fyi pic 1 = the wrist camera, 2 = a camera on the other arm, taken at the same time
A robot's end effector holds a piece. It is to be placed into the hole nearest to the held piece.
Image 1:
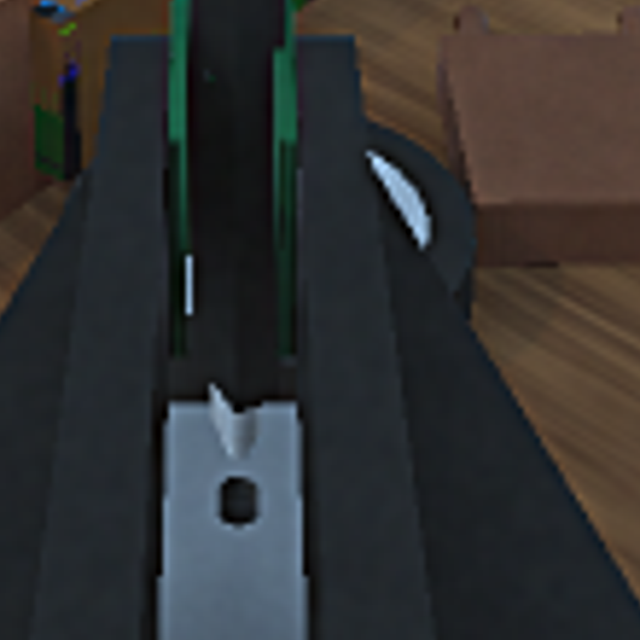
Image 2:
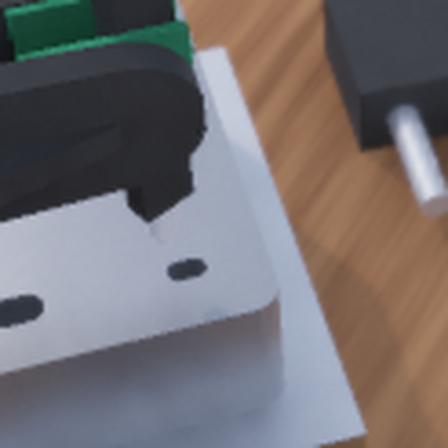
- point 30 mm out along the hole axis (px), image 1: (238, 129)
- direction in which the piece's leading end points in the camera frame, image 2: [0.02, 0.63, 0.78]

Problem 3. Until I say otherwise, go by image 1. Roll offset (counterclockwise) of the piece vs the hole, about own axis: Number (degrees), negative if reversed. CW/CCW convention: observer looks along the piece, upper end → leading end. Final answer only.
27

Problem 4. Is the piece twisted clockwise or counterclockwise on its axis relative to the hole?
counterclockwise
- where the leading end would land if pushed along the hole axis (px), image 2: (172, 271)

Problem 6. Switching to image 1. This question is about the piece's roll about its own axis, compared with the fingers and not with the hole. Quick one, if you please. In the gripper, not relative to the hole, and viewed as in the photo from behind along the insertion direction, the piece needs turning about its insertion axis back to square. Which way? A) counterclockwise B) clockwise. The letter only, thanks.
B

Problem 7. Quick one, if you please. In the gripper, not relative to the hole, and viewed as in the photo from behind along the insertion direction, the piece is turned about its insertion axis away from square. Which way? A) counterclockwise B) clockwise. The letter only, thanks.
A
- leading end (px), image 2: (167, 238)
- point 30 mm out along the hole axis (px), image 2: (159, 74)

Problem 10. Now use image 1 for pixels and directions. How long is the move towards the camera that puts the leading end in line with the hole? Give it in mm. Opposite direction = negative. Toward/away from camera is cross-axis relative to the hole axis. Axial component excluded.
-1.6

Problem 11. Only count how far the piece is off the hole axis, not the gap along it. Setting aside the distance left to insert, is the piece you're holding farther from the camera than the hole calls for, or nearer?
Nearer
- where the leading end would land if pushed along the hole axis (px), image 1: (235, 518)
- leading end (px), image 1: (235, 452)
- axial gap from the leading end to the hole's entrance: 5.7 mm
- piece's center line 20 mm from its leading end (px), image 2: (147, 108)
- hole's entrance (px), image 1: (238, 500)
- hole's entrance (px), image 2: (186, 269)
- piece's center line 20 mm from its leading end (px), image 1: (235, 202)

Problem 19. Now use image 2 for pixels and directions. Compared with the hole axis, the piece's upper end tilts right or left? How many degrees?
0°
